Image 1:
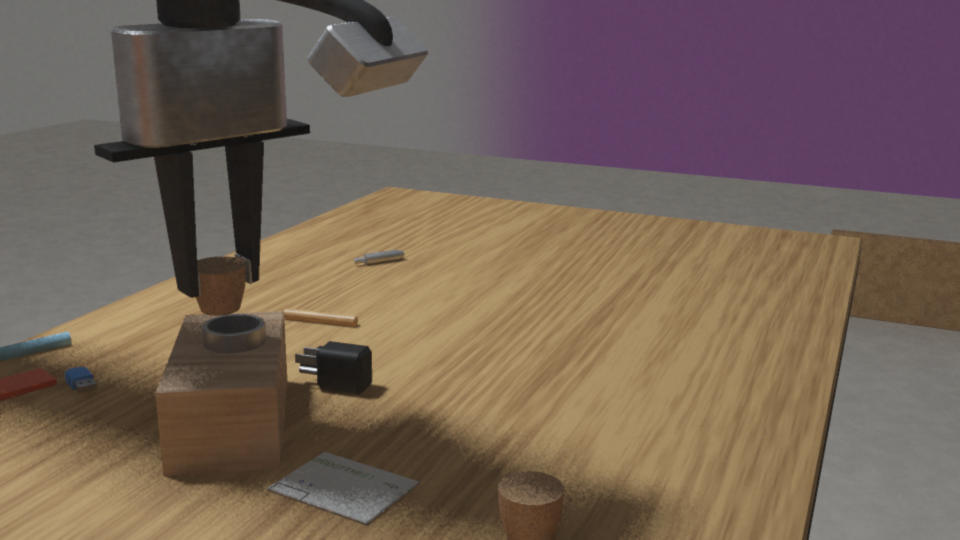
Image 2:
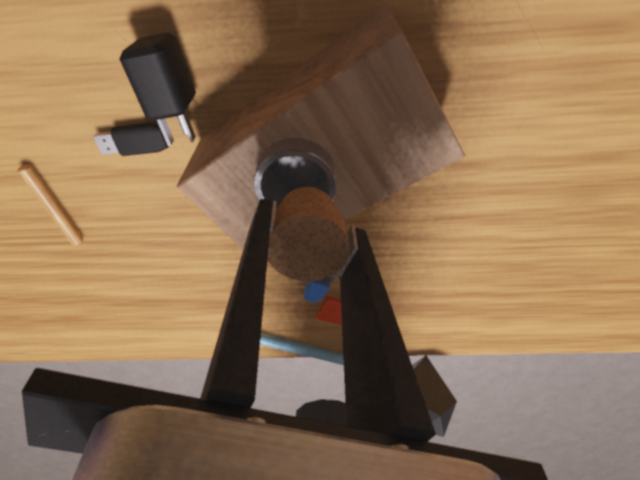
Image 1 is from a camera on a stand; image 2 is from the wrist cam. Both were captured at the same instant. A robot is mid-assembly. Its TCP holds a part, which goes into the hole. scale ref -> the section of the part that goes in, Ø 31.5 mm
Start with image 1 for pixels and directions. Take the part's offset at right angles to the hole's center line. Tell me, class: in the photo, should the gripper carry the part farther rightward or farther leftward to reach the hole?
It should carry it farther rightward.

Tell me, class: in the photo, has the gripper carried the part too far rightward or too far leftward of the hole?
It has carried it too far leftward.

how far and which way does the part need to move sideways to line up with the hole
7.1 mm right

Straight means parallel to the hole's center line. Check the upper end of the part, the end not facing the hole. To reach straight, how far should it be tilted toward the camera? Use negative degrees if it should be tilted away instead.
-2°

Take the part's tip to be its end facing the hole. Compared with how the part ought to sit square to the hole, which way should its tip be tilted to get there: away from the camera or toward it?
Toward it

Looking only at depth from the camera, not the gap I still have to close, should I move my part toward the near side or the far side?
Toward the far side.
